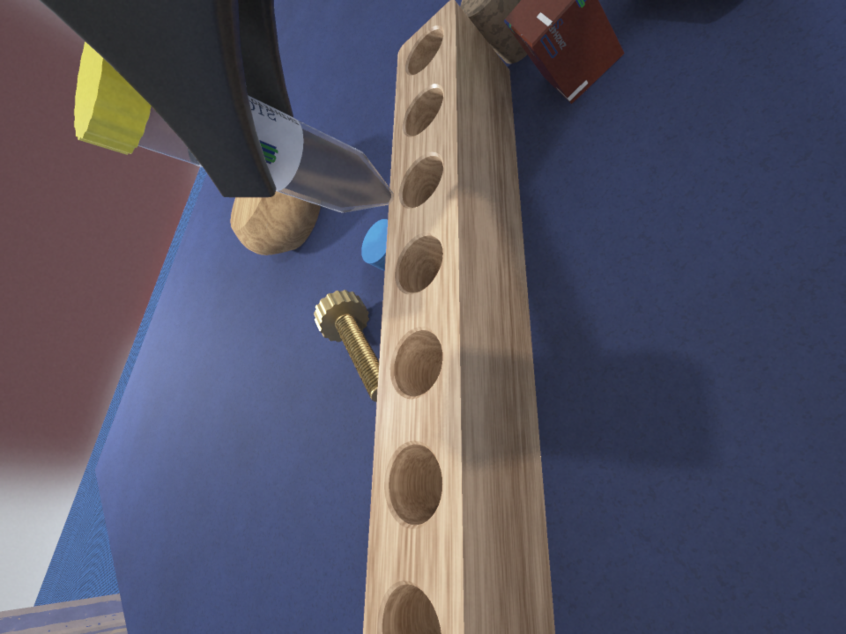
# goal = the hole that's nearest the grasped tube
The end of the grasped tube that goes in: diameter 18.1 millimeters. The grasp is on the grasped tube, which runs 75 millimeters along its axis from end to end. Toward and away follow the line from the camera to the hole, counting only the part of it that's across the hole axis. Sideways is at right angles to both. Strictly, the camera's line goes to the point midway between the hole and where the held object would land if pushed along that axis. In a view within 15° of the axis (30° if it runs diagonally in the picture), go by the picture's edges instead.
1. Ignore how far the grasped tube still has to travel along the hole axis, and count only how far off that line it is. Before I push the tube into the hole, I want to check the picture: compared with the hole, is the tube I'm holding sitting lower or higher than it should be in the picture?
lower

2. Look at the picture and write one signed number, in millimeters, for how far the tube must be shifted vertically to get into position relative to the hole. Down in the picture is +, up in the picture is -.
-10.2 mm

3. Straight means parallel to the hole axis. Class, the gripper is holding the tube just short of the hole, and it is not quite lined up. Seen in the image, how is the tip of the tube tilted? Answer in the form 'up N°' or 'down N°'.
up 8°

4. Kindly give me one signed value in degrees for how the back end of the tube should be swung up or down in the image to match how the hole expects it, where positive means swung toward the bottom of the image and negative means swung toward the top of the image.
-8°

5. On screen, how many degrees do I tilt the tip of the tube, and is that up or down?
8°, down

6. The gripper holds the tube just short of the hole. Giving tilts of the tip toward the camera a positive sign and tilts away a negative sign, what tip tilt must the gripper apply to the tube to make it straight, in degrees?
+11°

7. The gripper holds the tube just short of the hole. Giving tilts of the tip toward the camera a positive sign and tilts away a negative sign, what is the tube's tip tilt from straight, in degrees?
-11°

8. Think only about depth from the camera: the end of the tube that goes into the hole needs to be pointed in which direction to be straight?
Toward the camera
